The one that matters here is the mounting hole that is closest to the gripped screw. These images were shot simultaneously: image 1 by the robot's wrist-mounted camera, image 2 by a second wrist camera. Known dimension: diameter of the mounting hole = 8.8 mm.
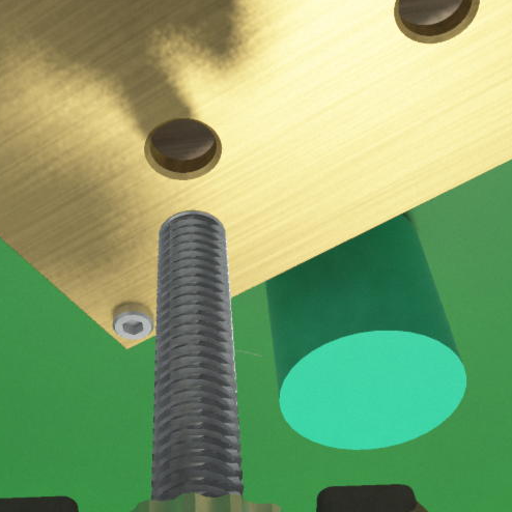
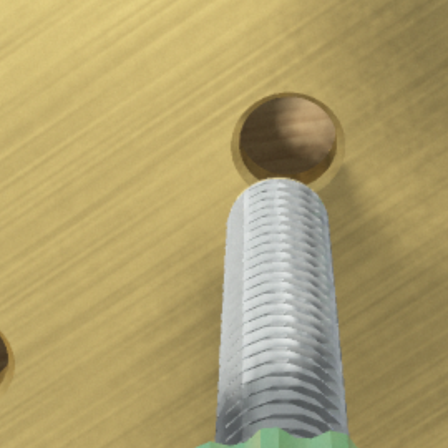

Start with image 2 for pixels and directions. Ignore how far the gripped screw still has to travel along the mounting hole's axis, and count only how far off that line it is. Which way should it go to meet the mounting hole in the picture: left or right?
Right
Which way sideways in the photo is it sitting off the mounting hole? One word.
left
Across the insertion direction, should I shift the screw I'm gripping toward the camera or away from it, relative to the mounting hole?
I should shift it away from the camera.
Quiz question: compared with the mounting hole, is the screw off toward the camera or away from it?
Toward it
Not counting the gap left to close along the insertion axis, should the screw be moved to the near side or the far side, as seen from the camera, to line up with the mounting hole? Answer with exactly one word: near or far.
far
